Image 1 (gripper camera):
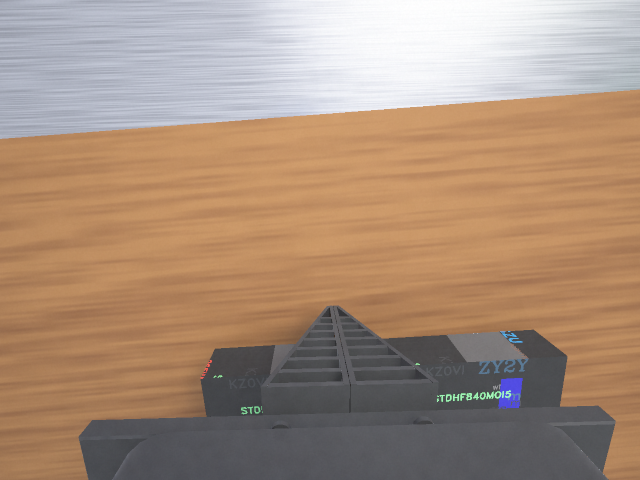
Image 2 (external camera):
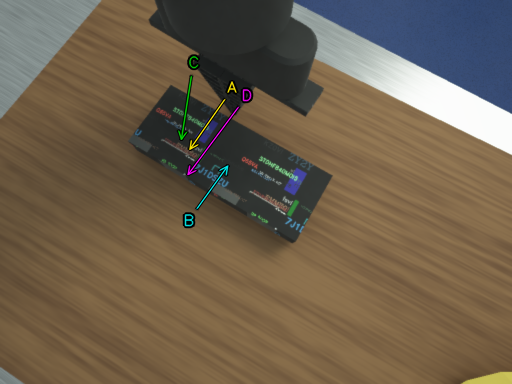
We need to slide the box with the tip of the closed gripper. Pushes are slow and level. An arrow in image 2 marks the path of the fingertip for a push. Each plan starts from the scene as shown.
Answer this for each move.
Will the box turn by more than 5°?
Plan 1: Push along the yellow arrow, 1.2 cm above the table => Yes.
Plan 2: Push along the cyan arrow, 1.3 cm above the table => No.
